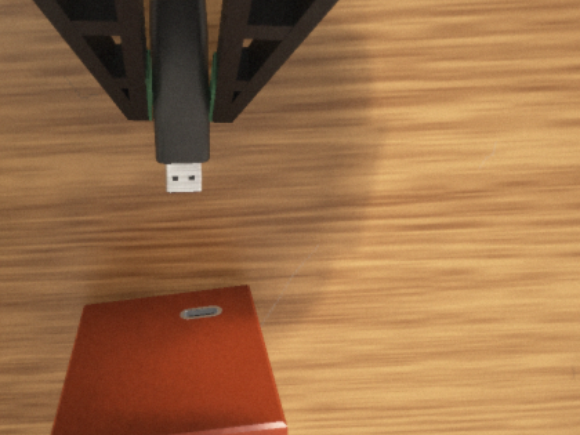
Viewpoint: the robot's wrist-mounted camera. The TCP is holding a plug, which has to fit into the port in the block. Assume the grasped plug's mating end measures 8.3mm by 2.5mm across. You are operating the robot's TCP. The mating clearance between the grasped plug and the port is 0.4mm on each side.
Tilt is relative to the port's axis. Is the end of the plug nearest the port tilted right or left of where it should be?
left
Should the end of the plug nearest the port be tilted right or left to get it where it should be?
right
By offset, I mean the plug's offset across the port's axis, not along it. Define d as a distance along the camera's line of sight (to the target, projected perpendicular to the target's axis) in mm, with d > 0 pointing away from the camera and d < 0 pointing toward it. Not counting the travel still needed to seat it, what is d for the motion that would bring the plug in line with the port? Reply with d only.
4.5
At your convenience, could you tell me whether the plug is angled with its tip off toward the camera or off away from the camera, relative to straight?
Toward
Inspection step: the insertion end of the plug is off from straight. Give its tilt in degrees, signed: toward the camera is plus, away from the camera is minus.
4.7°
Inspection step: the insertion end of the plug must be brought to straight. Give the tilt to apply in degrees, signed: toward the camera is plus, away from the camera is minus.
-4.7°
